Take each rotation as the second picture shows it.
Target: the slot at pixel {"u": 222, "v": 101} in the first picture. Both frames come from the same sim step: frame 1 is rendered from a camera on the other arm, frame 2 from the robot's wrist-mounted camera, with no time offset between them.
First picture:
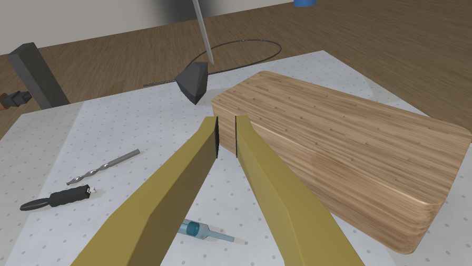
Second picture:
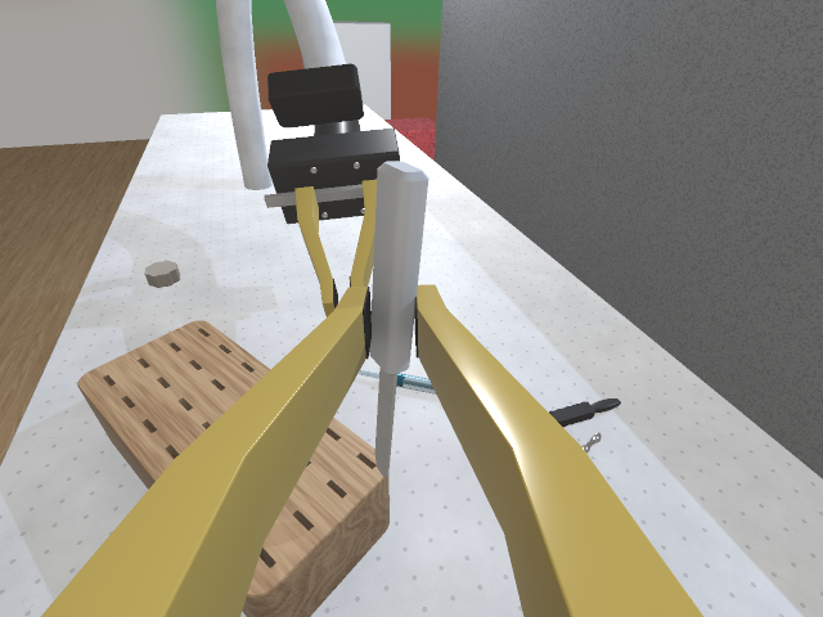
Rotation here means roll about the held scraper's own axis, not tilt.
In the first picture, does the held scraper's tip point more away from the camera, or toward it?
Away
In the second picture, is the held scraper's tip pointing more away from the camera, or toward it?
Away
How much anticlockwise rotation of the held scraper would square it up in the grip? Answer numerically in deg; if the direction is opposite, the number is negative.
-32.2
